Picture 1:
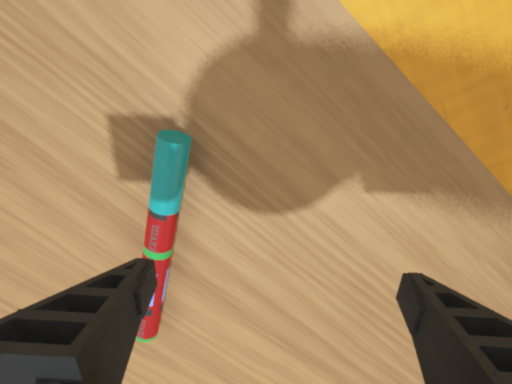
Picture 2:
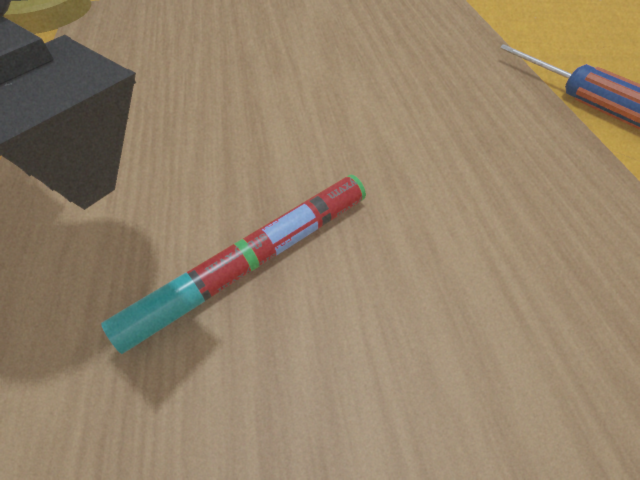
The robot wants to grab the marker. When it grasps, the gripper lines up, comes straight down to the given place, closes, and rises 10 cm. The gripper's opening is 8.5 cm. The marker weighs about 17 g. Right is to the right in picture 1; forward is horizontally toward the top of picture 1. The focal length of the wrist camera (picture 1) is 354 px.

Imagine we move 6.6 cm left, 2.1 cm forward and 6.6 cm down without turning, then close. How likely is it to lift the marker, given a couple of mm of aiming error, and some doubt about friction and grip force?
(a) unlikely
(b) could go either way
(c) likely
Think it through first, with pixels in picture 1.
Open fingertips: [59, 145] and [229, 152]
Their height above the table: 0.5 cm
Way in: clear.
The fingers overlap it by 1.2 cm from their tips.
Width at the pads: 1.7 cm
Once gripped, the pads press on it about 5° from head-on.
Weight: about 17 g
Center of mass: [157, 249], 6.1 cm horizontally from the middle of where it's gripped
The pads can hold that.
Answer: c
